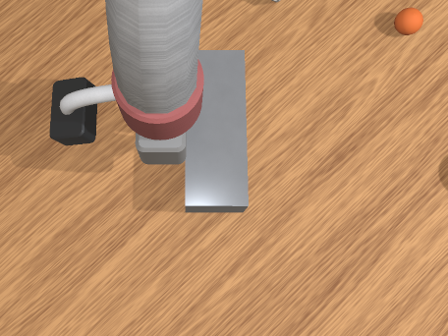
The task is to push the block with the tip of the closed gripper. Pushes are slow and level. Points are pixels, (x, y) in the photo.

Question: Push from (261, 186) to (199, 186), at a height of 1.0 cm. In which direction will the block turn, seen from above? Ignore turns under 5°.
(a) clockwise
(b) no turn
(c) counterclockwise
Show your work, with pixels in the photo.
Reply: In the photo, it goes mostly left.
The center of mass is at (214, 132). Projected to the push's height, it's at (213, 136).
The push's line passes below the center of mass.
Pushing left, below the center of mass, turns it clockwise.
Answer: a
